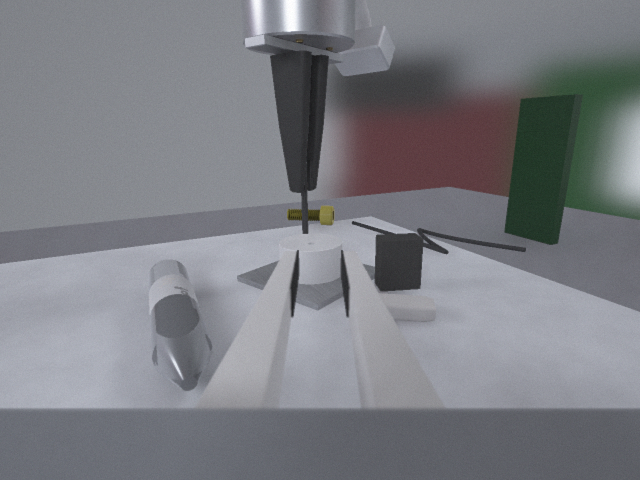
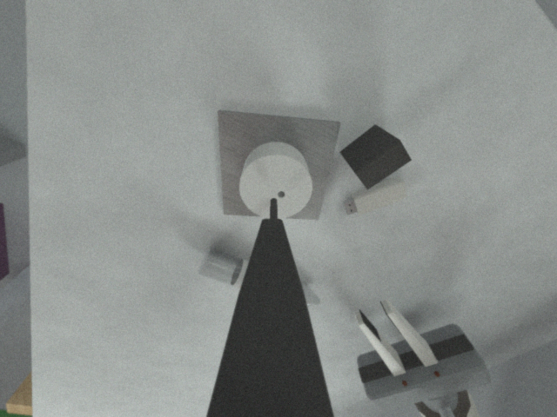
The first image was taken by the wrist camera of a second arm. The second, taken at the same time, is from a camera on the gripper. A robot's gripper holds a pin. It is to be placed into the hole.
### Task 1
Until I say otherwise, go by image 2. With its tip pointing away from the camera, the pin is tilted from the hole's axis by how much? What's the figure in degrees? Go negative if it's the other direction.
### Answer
0.0

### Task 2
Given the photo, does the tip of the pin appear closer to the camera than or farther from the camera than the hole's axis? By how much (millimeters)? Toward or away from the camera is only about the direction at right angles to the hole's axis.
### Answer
Farther, 0.4 mm

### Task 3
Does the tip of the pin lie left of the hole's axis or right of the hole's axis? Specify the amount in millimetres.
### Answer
Left, 5.4 mm

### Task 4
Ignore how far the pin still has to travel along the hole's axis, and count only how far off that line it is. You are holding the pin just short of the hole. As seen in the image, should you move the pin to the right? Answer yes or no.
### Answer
Yes
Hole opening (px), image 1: (311, 243)
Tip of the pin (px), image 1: (305, 233)
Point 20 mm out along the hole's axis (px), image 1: (310, 218)
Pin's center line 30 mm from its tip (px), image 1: (304, 196)
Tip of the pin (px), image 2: (273, 201)
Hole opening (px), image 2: (281, 194)
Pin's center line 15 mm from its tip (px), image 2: (273, 213)
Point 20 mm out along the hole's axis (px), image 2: (282, 210)
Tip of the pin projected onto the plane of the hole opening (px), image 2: (273, 195)
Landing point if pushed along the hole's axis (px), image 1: (305, 242)

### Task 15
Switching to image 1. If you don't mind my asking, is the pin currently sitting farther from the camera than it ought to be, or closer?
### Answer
farther
